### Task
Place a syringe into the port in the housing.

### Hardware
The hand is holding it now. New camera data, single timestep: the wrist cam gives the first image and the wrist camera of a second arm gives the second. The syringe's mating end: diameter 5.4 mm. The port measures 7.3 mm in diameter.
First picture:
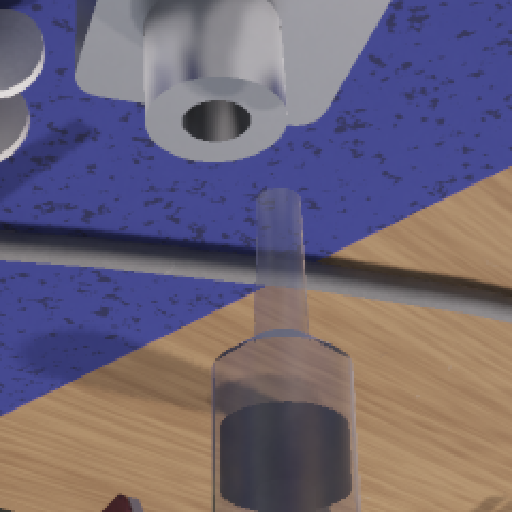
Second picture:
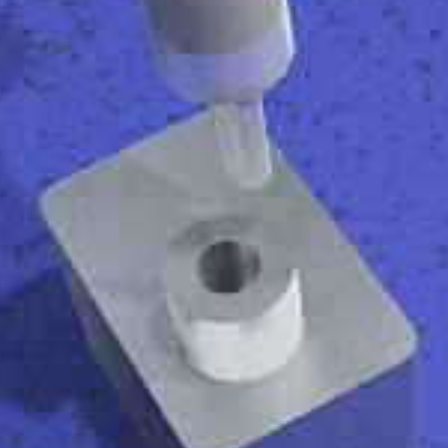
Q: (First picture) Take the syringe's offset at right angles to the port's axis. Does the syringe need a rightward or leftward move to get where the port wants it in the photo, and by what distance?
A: Leftward, 6 mm
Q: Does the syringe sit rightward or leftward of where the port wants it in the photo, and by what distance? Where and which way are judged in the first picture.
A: Rightward, 6 mm
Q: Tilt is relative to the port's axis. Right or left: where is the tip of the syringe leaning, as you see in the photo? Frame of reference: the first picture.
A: right
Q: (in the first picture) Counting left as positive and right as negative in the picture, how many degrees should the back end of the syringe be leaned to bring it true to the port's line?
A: -2°
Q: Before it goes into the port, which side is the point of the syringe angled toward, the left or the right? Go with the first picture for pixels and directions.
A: It's angled toward the right.
